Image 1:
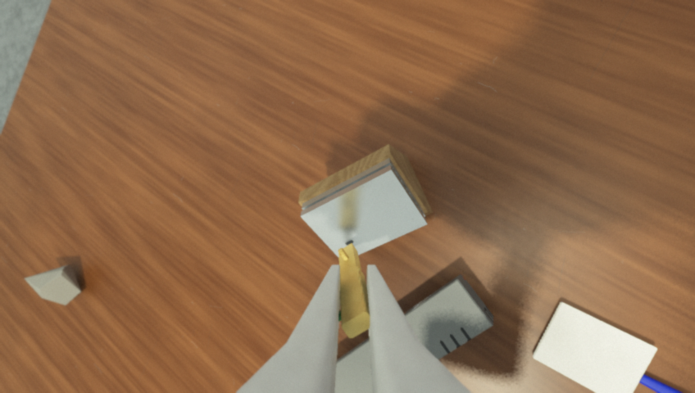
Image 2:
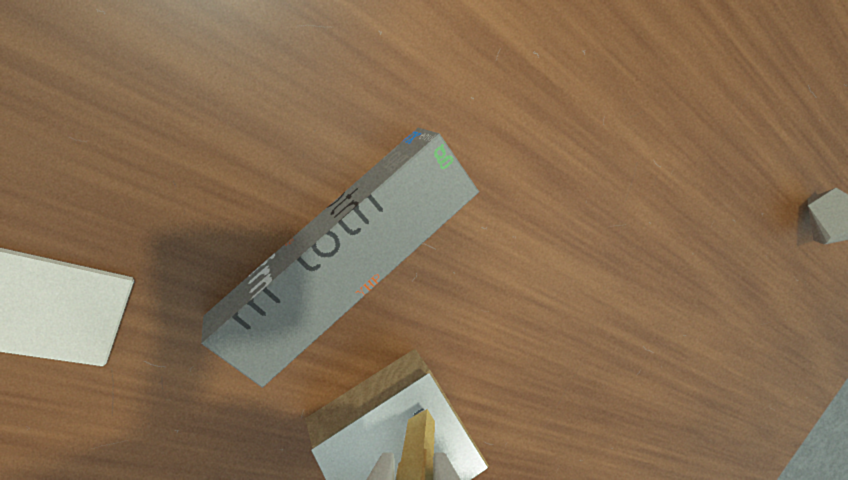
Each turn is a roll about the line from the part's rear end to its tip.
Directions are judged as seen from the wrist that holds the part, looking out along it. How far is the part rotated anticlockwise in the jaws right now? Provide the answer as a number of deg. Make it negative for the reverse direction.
32
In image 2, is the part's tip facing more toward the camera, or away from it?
away
